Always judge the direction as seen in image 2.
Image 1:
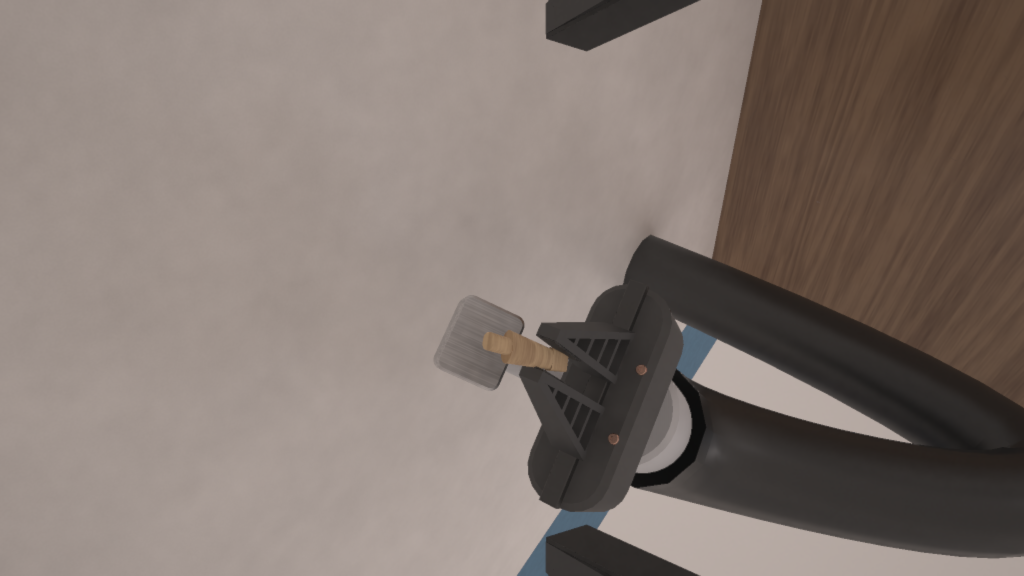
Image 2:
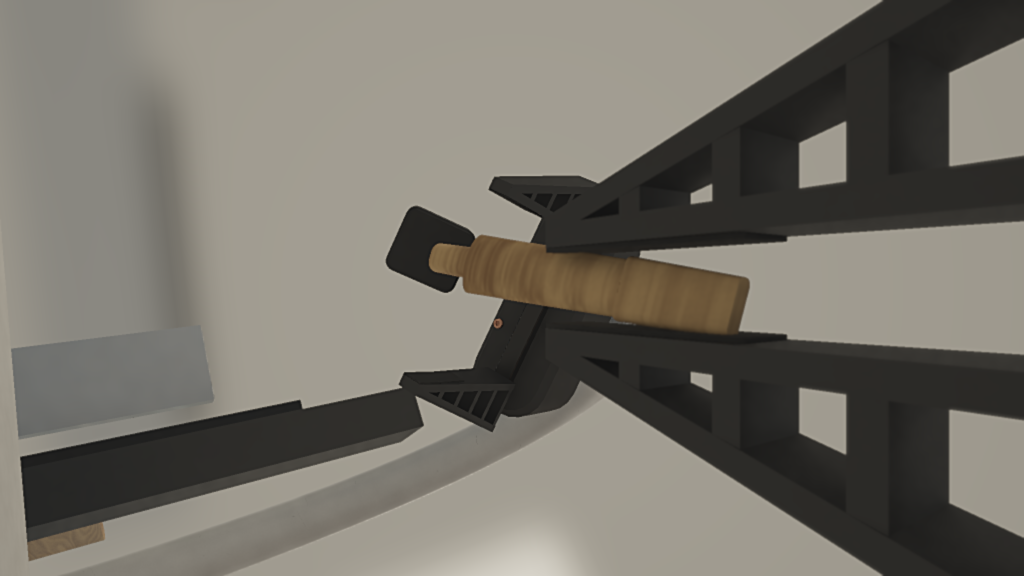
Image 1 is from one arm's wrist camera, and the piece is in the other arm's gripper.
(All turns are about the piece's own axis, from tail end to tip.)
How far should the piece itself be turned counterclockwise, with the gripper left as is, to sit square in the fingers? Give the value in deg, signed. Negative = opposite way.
14
